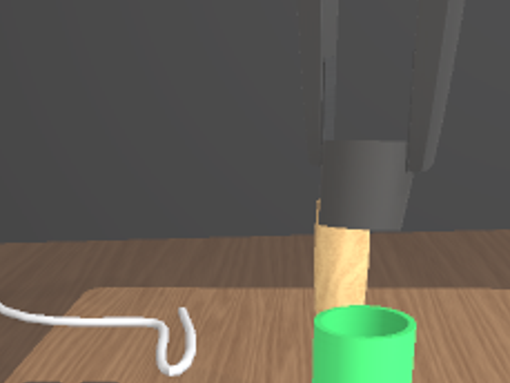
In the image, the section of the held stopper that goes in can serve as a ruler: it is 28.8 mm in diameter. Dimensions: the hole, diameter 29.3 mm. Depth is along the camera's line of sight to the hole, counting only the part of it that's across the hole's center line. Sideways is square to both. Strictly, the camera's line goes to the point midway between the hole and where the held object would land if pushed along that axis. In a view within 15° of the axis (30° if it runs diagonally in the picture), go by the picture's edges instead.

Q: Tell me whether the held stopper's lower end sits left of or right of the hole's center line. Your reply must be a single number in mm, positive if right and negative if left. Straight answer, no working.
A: -3.3
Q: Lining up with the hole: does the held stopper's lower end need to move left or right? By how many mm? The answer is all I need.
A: 3.3 mm right
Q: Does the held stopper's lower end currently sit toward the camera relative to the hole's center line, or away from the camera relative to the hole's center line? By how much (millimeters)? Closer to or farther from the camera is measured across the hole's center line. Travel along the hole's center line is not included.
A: Can't tell exactly from this view: somewhere between 6.0 mm toward and 4.0 mm away. A closer look or another angle would help.
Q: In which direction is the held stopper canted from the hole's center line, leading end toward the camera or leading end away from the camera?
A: toward
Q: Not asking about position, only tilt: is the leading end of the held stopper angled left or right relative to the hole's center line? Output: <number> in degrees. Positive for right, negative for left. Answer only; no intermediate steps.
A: -4
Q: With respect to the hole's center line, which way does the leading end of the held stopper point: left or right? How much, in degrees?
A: 4° left
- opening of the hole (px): (363,321)
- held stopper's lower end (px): (358,226)
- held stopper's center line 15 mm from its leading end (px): (364,182)
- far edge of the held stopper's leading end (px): (358,224)
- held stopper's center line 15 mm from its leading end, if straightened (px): (360,183)
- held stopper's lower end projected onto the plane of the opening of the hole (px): (354,318)
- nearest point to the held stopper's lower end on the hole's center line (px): (368,228)
